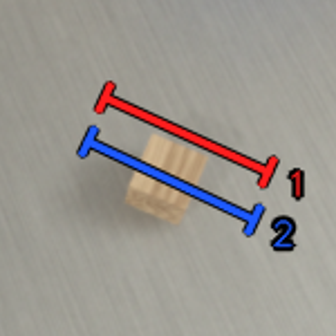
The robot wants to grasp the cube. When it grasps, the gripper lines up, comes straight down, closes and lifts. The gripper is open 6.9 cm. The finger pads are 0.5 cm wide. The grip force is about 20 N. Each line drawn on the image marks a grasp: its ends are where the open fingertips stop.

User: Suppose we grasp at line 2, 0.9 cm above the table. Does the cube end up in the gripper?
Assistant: Yes
